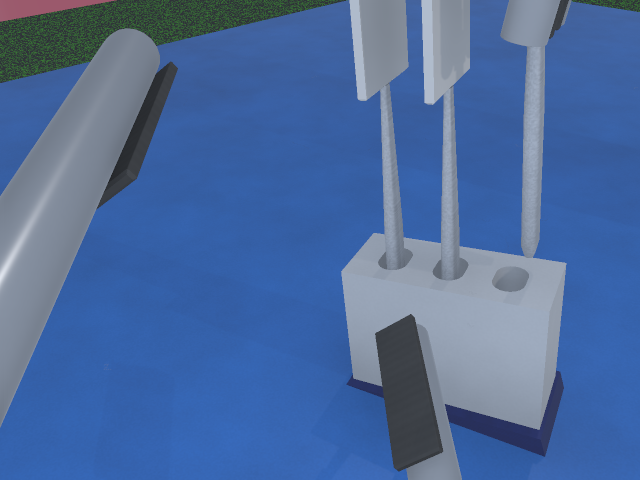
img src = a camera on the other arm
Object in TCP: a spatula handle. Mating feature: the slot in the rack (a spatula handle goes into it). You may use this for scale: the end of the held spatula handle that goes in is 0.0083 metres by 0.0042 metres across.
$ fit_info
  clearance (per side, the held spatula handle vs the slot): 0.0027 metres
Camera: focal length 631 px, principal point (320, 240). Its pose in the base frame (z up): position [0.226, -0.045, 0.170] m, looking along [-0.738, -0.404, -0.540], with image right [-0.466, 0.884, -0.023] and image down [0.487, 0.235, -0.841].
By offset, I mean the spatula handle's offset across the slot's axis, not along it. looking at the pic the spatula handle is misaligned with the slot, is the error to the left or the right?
to the right
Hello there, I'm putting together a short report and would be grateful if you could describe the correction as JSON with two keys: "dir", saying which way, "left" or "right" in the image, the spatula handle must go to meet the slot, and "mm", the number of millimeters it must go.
{"dir": "left", "mm": 5.1}
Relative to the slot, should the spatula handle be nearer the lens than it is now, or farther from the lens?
Nearer
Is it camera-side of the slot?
No.
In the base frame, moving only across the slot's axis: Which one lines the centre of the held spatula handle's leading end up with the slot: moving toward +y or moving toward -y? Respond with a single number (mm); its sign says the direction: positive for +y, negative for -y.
-3.9
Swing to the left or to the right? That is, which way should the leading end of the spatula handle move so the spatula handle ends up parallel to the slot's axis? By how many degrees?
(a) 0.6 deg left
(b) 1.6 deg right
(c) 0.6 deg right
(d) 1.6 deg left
d
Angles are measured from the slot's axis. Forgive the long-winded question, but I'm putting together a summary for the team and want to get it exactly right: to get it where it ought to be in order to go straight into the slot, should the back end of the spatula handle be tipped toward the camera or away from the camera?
Away
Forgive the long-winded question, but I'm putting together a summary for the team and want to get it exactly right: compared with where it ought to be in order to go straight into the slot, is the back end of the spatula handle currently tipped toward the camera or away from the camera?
Toward
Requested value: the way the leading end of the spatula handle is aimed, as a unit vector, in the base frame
[-0.03, 0.12, -0.99]
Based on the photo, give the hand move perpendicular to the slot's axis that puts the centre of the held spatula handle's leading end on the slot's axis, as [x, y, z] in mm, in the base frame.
[6.8, -3.9, -0.4]
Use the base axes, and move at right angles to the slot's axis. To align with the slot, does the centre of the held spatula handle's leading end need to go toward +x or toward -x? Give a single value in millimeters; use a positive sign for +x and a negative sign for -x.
6.8
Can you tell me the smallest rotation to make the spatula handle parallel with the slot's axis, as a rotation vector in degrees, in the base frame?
[-1, -2, 0]
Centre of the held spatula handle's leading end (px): (530, 253)
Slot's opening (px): (510, 278)
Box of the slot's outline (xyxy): [492, 266, 528, 291]
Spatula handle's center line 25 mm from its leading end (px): (532, 178)
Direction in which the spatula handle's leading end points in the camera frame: [0.15, 0.85, 0.51]
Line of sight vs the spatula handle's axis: 56.8 deg
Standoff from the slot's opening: 5.5 mm
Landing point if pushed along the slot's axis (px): (529, 269)
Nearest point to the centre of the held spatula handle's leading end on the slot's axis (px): (511, 263)
